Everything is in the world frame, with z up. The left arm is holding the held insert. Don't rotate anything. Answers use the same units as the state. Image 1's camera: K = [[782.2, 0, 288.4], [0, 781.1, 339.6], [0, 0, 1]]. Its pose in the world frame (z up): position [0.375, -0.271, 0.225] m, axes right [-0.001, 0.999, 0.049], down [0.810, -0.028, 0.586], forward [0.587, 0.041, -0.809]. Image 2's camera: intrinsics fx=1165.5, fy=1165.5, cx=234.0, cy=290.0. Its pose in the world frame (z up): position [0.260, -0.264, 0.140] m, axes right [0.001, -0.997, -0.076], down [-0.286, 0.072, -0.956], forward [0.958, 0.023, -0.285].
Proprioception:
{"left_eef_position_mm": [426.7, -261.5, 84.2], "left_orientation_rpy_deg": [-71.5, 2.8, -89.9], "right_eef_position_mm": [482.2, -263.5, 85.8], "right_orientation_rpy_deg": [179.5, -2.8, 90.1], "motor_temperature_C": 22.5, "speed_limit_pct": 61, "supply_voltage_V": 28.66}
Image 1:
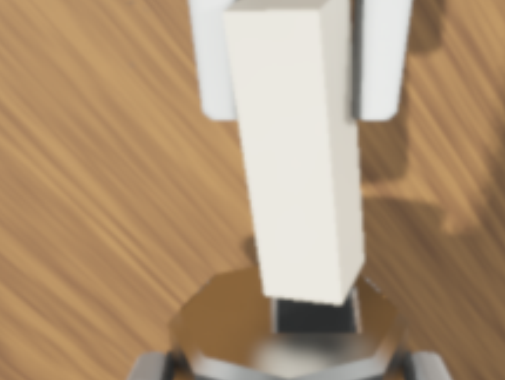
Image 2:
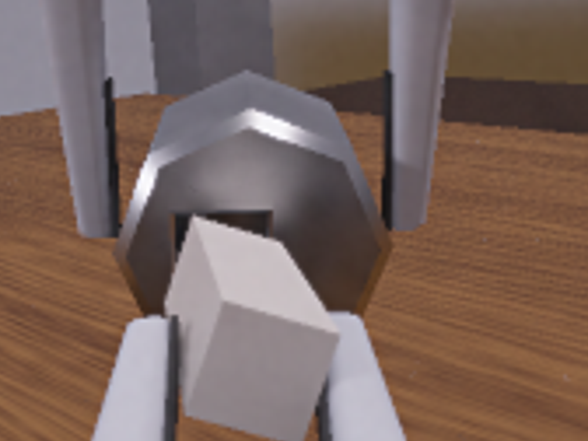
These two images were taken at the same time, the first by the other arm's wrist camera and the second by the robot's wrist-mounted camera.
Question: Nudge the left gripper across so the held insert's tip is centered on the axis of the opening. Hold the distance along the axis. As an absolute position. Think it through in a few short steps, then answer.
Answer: Now at [426.7, -261.5, 84.2]
Move by [0.0, 0.1, -0.1]
x: 426.7 + 0.0 = 426.7
y: -261.5 + 0.1 = -261.4
z: 84.2 - 0.1 = 84.1
Answer: [426.7, -261.4, 84.1]
